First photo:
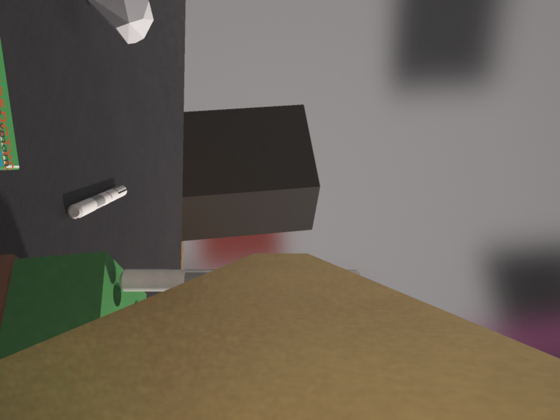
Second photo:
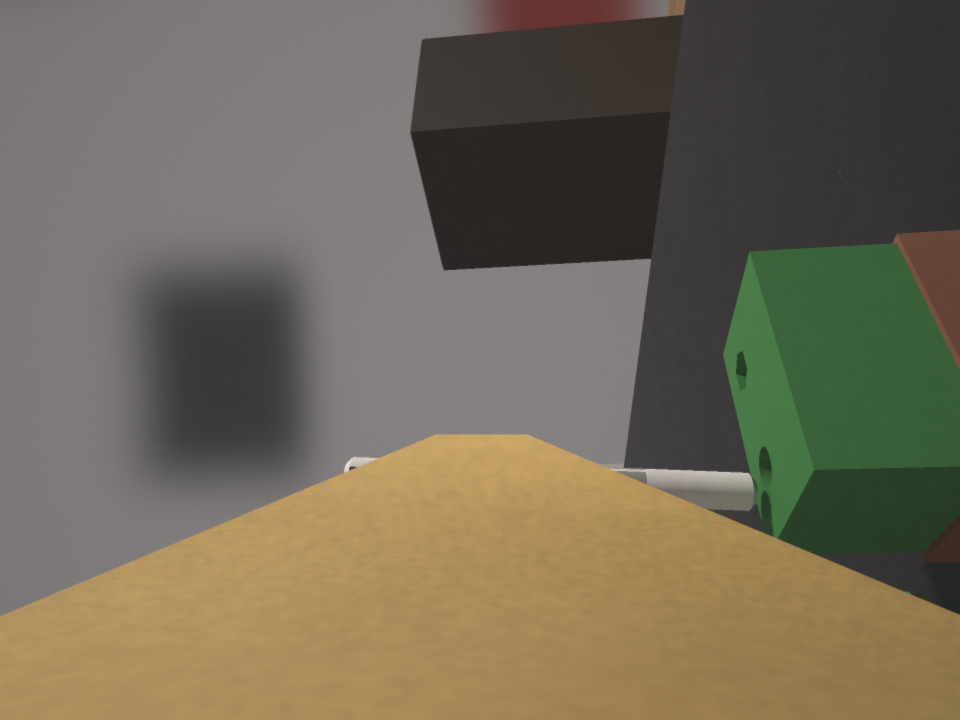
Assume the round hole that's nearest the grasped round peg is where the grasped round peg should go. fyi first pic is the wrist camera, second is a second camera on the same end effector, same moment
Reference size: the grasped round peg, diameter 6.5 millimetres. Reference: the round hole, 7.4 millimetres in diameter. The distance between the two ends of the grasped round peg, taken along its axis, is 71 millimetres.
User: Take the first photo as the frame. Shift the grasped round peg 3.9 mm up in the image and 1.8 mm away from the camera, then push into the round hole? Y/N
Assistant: No. That move goes the wrong way. Swing the grasped round peg's back end 5.4 deg up in the image, pivoting on its tip. Move the grasped round peg 3.9 mm down in the image and 1.8 mm away from the camera. Then push it straight in.
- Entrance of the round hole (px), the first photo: (117, 294)
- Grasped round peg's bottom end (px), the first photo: (121, 280)
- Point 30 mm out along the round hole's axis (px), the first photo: (218, 284)
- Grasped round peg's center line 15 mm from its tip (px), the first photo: (172, 280)
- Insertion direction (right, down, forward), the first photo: [-0.99, 0.08, -0.08]
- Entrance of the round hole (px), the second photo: (765, 468)
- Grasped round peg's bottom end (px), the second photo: (753, 492)
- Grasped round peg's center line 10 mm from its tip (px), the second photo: (695, 489)
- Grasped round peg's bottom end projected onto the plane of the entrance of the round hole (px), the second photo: (765, 491)
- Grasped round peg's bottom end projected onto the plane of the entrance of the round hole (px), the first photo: (114, 280)
